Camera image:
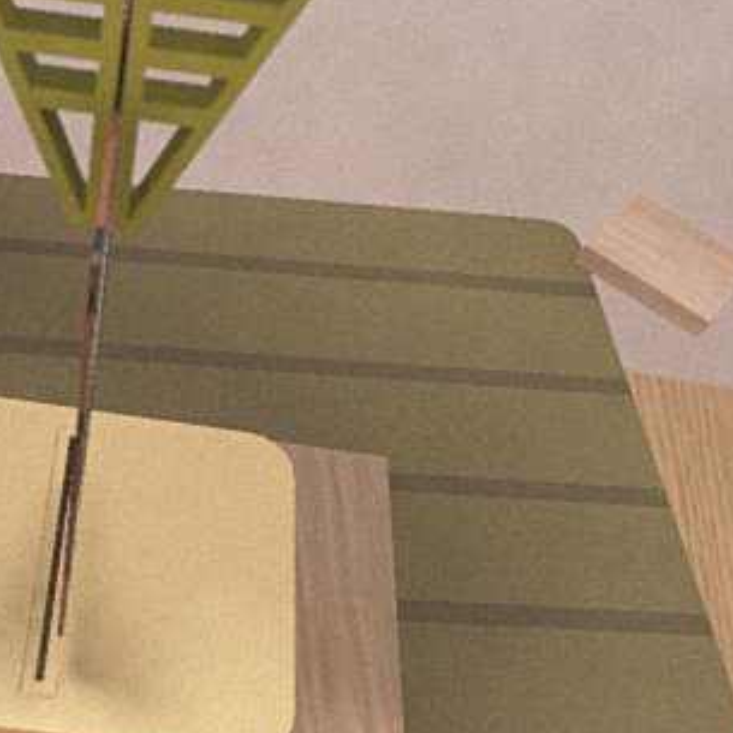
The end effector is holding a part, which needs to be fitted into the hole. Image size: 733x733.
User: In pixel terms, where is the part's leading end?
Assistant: (77, 500)
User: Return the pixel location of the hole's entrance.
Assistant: (57, 549)
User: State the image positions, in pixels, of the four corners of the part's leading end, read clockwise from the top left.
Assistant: (90, 386), (95, 386), (63, 630), (58, 629)
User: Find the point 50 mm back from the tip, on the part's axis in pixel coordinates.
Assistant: (97, 307)
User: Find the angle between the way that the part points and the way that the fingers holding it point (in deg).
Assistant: 19°
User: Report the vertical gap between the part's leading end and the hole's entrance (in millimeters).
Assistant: 12.9 mm
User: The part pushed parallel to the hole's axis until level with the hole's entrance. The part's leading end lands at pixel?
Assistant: (71, 540)
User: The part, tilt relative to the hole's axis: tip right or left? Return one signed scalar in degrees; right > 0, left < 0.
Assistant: 1
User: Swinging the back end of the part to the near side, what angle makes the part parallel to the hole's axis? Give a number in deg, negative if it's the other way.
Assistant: -3
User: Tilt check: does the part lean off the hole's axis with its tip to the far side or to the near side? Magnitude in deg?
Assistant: far side, 3°
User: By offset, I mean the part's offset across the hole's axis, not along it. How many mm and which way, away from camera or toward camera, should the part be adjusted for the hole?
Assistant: 2.5 mm toward the camera.
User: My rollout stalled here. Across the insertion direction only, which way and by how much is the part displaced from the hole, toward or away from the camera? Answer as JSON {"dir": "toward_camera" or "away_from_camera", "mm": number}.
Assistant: {"dir": "away_from_camera", "mm": 2.5}
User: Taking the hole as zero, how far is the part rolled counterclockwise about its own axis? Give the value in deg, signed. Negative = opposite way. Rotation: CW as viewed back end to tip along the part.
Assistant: 0
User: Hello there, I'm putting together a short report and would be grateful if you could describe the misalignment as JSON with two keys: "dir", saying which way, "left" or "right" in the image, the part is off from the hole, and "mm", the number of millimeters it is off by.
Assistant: {"dir": "right", "mm": 2.4}
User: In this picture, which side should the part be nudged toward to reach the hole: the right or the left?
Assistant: It should be nudged toward the left.
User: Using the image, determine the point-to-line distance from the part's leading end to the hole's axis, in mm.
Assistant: 3.5 mm
